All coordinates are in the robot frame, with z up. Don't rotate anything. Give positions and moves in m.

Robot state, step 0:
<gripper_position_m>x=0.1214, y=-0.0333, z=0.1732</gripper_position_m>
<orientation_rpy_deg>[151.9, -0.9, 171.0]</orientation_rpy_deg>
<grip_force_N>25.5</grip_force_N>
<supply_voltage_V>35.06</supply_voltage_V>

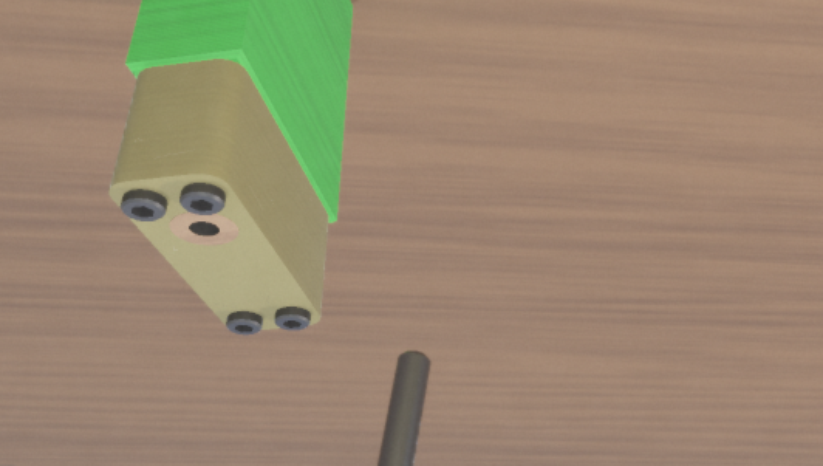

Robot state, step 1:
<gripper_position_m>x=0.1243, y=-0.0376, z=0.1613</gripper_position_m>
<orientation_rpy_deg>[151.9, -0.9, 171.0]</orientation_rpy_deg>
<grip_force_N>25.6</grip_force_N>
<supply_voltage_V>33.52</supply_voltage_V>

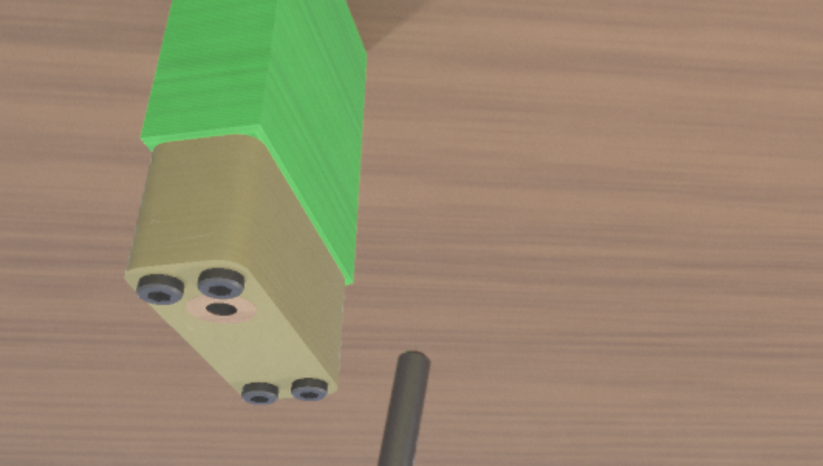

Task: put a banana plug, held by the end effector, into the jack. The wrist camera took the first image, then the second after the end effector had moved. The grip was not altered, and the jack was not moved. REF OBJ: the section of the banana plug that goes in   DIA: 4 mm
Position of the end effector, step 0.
x=0.1214, y=-0.0333, z=0.1732
